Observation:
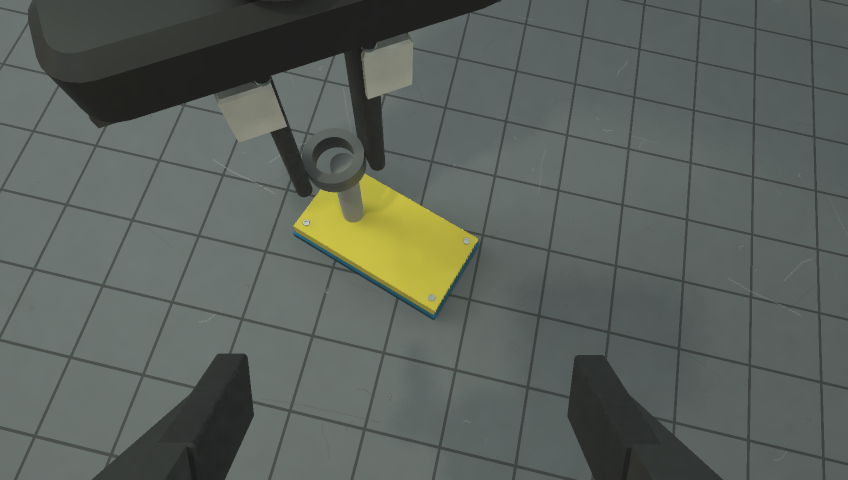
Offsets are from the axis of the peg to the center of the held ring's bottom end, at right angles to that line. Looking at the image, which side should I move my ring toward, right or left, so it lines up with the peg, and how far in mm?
Right, 3 mm
